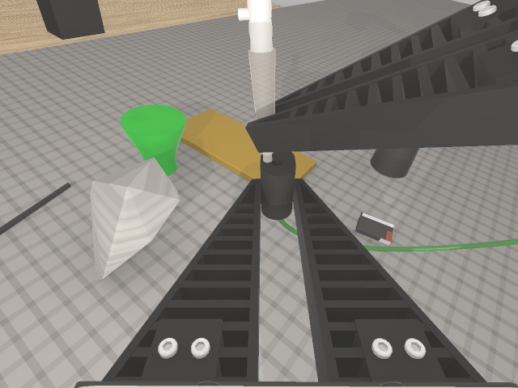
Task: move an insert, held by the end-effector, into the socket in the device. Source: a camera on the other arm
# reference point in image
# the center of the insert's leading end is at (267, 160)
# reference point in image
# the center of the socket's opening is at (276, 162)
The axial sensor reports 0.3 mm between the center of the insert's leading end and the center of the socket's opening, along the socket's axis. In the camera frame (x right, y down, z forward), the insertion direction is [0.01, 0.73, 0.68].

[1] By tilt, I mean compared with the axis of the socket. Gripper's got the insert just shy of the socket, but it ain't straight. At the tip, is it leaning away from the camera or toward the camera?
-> Toward
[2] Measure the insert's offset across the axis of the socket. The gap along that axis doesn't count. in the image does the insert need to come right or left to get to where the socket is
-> right
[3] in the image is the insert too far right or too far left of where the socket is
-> too far left
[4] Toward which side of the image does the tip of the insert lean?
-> Right
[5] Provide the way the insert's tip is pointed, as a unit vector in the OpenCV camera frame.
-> [0.06, 0.77, 0.64]
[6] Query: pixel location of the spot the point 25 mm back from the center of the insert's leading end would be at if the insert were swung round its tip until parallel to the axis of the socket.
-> (268, 110)
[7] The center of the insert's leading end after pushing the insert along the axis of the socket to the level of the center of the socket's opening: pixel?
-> (267, 160)
